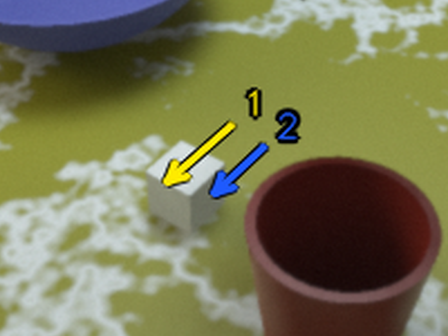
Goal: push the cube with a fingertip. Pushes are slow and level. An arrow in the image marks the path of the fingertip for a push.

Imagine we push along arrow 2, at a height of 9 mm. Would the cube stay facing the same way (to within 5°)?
No.
